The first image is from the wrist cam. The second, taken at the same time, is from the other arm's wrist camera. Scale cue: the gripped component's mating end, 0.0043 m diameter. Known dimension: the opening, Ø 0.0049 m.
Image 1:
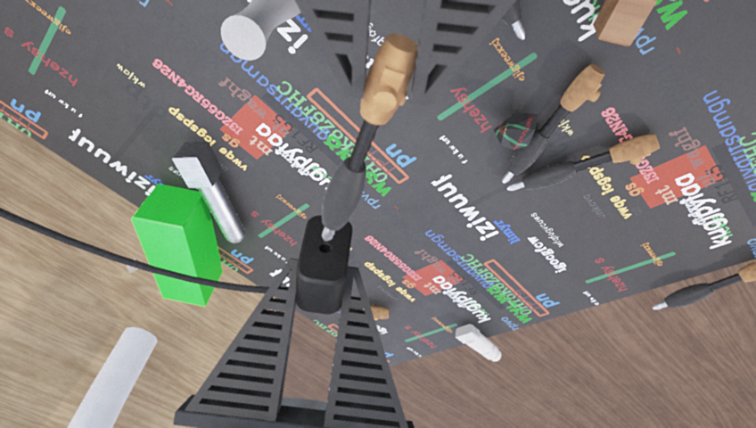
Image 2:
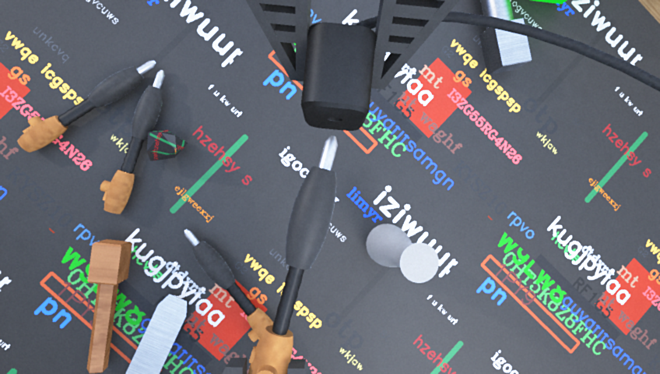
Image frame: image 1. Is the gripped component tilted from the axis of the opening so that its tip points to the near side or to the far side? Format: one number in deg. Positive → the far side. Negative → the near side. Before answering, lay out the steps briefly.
Tip at (325, 239)
50 mm back along its center line: (361, 148)
If it were straight, that would be at (335, 142)
The difference has a component of 1.4 px to the near side
At about 1.96 px/mm, that's 1.4 / 1.96 = 0.7 mm
Its tail end leans asin(0.7 / 50) = 1° that way, so its tip points to the far side
Answer: 1
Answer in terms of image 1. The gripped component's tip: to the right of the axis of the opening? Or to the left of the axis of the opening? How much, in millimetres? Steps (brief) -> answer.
Tip at (325, 239), opening at (325, 248)
Gap along the axis ≈ 5.3 mm
Pushed straight in, it lands at (325, 247)
Its miss has a component of 0.1 px left
Scale that way ≈ 2.44 px/mm
Offset = 0.1 / 2.44 = 0.0 mm
Answer: 0.0 mm
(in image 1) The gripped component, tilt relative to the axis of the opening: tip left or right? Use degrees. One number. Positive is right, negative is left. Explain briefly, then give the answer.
Tip at (325, 239)
50 mm back along its center line: (361, 148)
If it were straight, that would be at (335, 142)
The difference has a component of 26.6 px right
At about 3.09 px/mm, that's 26.6 / 3.09 = 8.6 mm
Its tail end leans asin(8.6 / 50) = 10° that way, so its tip points left
Answer: -10
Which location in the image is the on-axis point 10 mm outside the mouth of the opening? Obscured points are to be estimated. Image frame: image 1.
(326, 232)
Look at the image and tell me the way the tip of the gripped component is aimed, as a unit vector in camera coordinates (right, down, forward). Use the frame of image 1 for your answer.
[-0.31, 0.63, 0.71]
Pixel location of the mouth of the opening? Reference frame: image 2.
(334, 119)
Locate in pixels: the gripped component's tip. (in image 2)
(333, 136)
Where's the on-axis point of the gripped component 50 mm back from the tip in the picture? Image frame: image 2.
(291, 288)
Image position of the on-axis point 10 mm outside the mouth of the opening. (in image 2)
(331, 150)
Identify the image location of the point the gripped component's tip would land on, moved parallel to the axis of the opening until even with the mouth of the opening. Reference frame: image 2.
(335, 119)
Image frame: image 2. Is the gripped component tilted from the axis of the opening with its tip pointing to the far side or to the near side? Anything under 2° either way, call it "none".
none
